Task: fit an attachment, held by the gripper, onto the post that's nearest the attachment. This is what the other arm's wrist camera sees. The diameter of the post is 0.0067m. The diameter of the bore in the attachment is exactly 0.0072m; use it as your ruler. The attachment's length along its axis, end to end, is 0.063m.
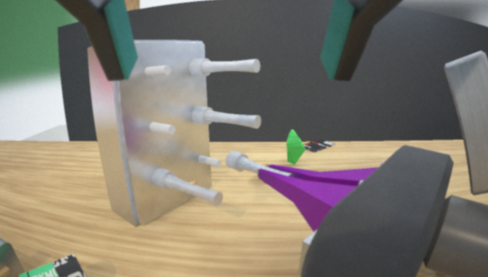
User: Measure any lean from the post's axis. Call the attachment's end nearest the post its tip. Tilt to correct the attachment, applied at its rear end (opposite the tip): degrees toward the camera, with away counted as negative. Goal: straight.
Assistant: -12°
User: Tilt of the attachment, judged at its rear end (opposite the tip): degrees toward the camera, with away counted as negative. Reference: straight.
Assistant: 12°
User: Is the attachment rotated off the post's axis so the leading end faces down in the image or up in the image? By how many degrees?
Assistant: Up, 6°
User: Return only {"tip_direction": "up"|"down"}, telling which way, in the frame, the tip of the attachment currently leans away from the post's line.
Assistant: {"tip_direction": "up"}
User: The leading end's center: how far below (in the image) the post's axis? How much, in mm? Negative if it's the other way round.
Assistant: -7
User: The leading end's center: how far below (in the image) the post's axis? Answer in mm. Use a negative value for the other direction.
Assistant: -7
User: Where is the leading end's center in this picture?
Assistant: (232, 159)
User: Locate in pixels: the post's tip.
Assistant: (218, 163)
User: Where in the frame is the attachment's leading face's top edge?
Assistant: (234, 150)
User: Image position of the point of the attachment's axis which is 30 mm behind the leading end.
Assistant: (256, 168)
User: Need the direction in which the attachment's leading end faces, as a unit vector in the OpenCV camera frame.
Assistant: [-0.64, -0.18, 0.75]
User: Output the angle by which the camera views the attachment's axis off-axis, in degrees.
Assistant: 44°
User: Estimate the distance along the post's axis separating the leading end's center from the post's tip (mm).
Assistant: 14 mm
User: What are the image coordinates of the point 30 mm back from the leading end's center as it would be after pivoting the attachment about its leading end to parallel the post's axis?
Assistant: (262, 165)
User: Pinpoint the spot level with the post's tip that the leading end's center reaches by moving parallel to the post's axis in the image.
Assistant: (219, 156)
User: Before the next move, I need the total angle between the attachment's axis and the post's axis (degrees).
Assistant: 13°
